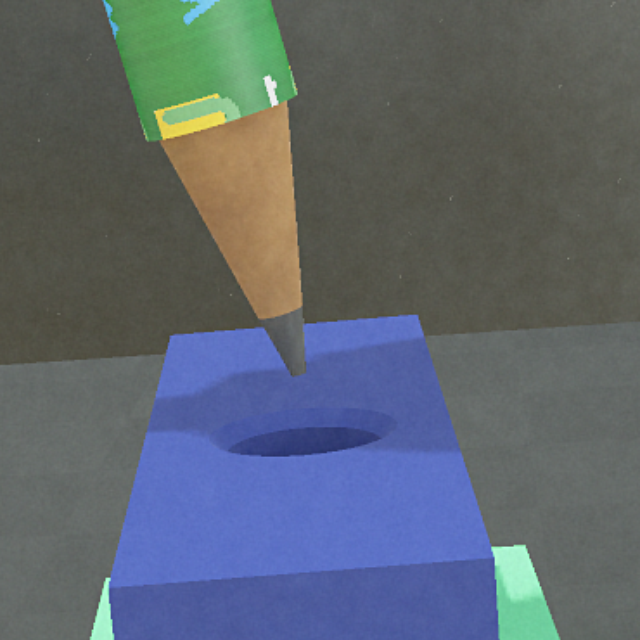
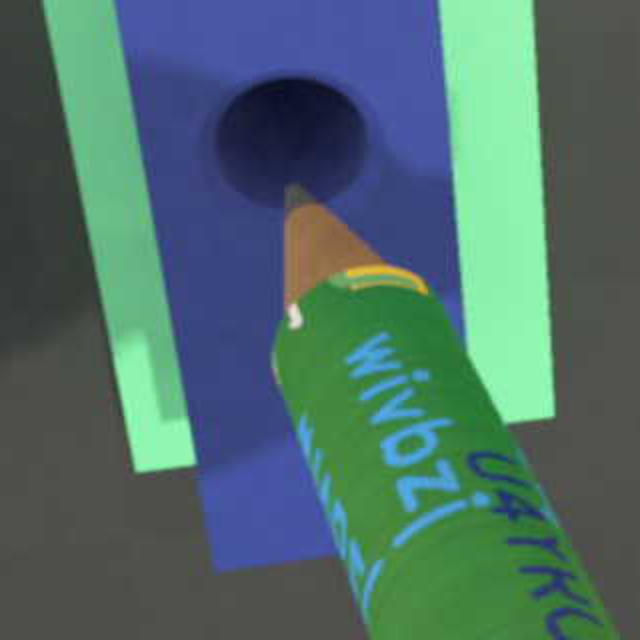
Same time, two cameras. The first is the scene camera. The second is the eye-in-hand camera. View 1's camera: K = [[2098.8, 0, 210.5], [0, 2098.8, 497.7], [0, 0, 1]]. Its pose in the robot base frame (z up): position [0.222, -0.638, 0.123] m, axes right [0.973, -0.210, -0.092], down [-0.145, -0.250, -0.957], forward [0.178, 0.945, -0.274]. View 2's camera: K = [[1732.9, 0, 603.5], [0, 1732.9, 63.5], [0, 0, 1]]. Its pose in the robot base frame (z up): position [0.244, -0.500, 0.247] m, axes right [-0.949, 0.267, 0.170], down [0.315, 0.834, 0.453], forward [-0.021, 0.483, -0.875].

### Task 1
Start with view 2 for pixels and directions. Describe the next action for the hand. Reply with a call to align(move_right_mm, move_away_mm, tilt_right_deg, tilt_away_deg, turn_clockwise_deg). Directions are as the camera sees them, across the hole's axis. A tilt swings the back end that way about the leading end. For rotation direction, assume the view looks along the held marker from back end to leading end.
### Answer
align(0.0, -1.3, -12, 1, 0)
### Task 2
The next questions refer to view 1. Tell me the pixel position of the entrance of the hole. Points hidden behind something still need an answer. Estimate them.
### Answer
x=302, y=430
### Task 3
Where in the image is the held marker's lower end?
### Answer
x=299, y=373
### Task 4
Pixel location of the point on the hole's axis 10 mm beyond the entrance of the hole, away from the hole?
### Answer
x=296, y=350
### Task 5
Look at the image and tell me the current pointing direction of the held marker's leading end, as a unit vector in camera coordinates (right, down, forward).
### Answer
[0.29, 0.92, 0.25]
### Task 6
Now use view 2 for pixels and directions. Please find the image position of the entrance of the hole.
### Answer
x=292, y=152
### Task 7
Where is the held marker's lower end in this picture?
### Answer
x=293, y=190
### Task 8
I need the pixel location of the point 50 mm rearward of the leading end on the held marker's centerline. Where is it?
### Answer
x=408, y=448
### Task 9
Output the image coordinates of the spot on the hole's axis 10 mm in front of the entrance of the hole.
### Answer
x=293, y=195
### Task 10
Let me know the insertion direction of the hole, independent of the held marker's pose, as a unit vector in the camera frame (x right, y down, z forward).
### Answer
[-0.17, -0.45, 0.88]
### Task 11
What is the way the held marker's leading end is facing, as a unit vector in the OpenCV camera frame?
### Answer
[-0.37, -0.43, 0.83]
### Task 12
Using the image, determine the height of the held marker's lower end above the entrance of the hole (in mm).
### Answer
6.8 mm
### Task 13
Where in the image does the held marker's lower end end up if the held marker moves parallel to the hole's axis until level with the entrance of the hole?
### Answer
x=292, y=162
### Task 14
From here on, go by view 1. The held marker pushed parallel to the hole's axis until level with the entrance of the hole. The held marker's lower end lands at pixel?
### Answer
x=303, y=428
